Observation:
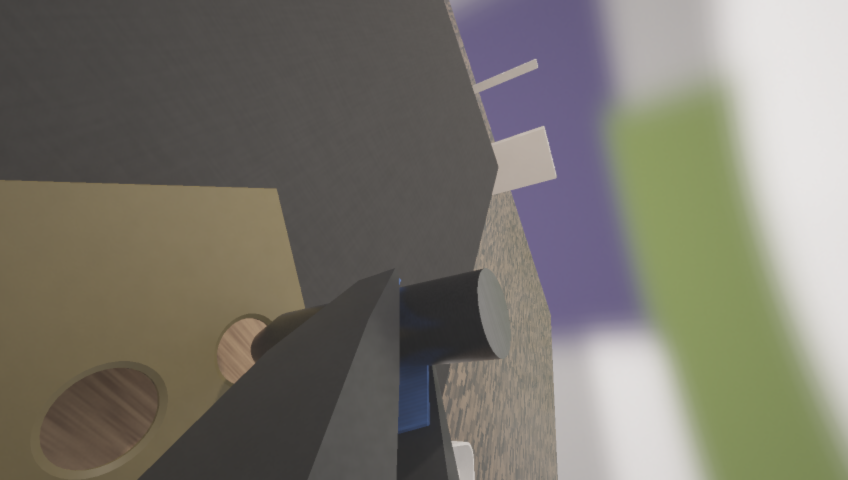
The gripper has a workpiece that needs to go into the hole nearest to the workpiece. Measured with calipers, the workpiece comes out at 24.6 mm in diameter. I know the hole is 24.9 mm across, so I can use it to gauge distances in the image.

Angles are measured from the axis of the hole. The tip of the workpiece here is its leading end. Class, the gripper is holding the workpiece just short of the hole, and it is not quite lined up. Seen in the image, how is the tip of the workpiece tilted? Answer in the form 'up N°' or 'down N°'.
down 3°
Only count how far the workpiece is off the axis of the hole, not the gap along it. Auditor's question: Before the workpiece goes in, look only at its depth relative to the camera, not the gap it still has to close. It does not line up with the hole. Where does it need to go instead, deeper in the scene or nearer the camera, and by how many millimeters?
Nearer the camera, 7 mm
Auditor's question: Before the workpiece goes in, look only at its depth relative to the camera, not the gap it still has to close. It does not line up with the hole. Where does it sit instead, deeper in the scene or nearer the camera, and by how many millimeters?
Deeper in the scene, 7 mm
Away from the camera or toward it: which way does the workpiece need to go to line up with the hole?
toward
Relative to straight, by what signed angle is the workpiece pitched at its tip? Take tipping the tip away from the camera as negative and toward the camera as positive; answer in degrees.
-2°
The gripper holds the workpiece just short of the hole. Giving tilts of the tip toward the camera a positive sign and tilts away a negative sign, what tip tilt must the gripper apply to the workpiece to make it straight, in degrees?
+2°
